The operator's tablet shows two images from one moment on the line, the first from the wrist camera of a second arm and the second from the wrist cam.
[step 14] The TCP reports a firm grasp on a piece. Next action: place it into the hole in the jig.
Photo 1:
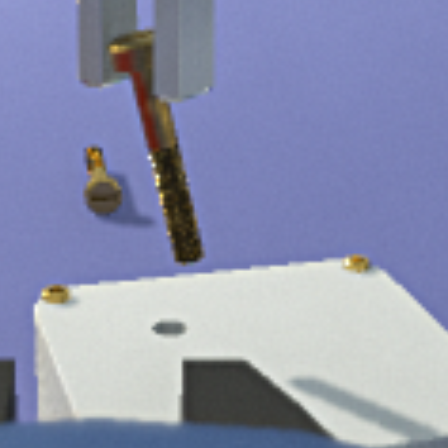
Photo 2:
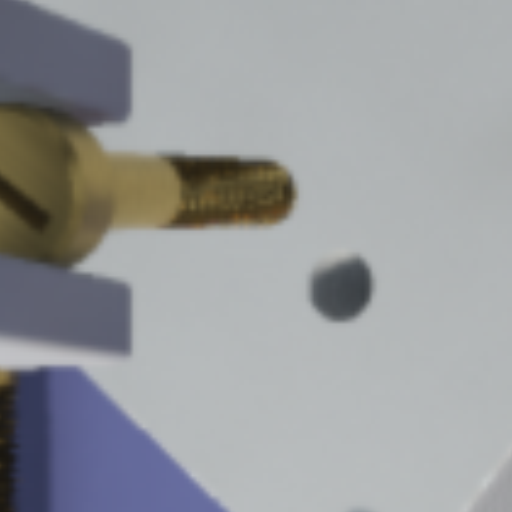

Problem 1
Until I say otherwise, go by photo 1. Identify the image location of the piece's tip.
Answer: (189, 258)
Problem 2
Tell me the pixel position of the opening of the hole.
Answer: (169, 328)
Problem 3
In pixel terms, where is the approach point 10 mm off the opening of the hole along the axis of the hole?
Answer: (170, 281)
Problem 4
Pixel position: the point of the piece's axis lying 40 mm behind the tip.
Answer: (141, 56)
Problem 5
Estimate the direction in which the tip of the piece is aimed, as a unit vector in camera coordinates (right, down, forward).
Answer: [0.24, 0.91, 0.33]
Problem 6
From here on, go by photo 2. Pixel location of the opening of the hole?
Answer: (340, 286)
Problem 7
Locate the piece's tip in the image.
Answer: (266, 192)
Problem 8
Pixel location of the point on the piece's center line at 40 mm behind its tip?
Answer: (29, 189)
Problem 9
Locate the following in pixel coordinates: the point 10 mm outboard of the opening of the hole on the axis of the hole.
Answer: (286, 272)
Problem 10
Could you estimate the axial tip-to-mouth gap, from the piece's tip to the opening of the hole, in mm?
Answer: 17.1 mm
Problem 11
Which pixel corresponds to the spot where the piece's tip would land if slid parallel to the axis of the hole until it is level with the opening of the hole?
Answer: (361, 223)
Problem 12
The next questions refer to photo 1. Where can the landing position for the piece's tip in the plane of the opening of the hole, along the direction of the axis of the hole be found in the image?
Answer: (188, 340)
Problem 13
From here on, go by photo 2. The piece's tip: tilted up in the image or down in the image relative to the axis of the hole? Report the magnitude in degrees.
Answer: Up, 7 deg
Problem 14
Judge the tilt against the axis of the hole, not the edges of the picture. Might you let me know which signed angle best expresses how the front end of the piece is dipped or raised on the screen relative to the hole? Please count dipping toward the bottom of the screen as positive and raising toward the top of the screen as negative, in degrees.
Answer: -7°
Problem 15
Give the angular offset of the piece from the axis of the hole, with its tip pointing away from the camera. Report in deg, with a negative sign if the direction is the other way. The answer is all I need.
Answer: 11
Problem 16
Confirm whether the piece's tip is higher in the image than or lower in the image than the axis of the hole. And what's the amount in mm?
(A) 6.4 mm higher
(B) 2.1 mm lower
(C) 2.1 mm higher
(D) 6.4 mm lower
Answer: A
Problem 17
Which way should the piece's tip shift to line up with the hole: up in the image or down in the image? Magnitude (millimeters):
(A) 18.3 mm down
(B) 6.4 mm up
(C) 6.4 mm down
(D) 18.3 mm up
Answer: C
